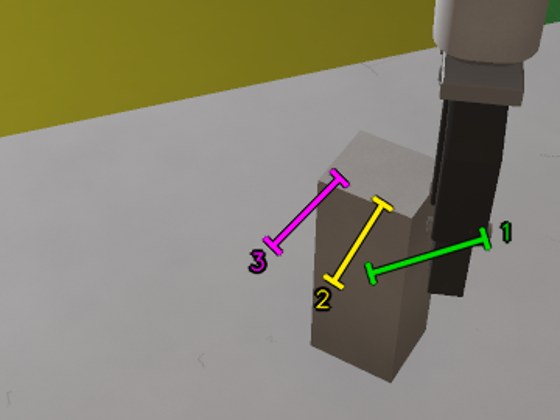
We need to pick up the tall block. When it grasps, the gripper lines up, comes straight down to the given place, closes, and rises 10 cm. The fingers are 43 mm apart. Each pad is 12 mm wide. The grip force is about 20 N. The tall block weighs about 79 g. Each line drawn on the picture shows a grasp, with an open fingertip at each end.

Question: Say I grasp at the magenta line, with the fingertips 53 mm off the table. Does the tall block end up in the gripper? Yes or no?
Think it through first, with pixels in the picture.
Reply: Open fingertips: (272, 245) and (339, 178)
Way in: clear.
Between the pads: nothing. They close 5 mm to the side of it.
Answer: No
